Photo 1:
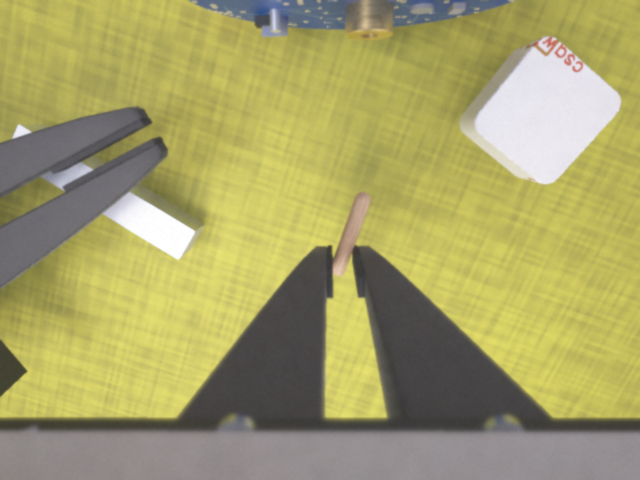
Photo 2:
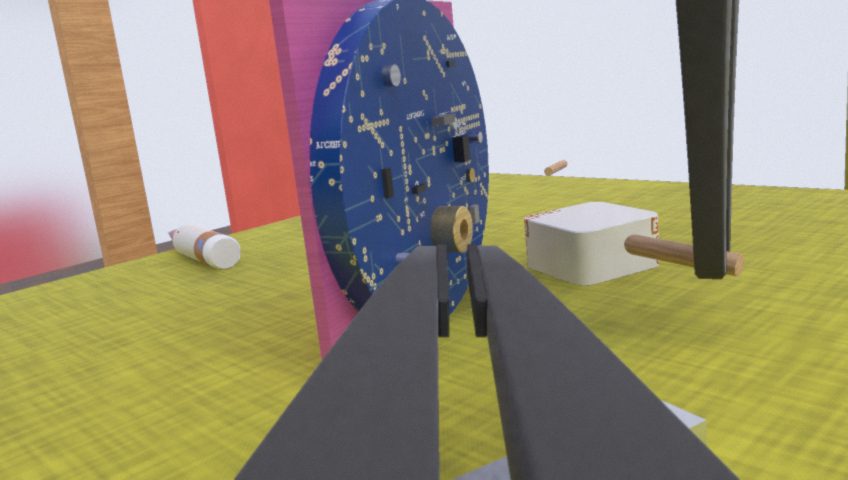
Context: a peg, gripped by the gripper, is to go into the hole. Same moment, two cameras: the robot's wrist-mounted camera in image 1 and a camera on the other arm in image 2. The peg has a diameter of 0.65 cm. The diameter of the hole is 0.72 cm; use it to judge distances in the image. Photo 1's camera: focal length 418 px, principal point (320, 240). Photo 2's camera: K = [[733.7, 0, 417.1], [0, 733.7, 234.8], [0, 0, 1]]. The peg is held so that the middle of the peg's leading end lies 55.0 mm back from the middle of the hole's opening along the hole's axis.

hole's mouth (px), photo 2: (464, 229)
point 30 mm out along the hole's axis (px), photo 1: (368, 125)
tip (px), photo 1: (365, 192)
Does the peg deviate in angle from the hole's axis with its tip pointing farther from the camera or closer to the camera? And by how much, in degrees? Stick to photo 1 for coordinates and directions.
4° closer
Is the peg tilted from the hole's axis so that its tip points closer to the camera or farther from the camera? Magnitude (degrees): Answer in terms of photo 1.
4° closer
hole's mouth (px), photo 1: (369, 35)
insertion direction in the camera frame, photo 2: [-0.89, -0.01, 0.45]
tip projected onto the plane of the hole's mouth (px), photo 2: (464, 240)
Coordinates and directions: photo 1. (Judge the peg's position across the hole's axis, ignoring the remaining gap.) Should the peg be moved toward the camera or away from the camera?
toward the camera
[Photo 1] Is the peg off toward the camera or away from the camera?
away from the camera
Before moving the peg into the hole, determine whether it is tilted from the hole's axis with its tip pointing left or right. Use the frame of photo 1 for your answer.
right
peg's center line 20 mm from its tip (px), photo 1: (348, 238)
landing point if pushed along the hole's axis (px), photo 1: (367, 38)
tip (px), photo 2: (625, 242)
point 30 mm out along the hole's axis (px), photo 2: (547, 230)
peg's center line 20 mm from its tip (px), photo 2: (686, 254)
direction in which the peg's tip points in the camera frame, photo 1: [0.30, -0.89, -0.33]
